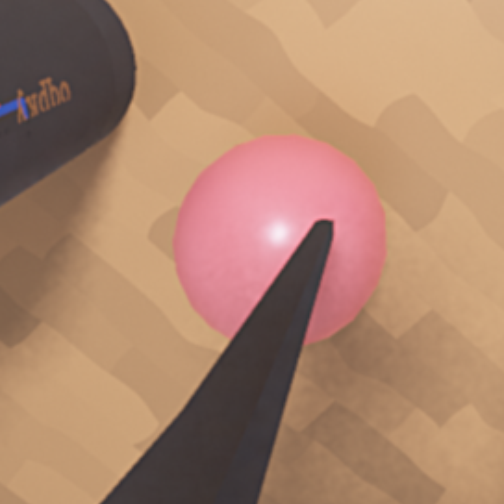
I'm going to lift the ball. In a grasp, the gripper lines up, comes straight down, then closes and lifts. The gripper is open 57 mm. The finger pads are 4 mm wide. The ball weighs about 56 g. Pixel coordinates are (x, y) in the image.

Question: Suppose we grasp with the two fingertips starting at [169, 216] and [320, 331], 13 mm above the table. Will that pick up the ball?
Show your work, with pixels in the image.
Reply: Way in: clear.
The fingers overlap it by 33 mm from their tips.
They meet a corner or a slope.
That's too steep for friction to hold.
Answer: No.
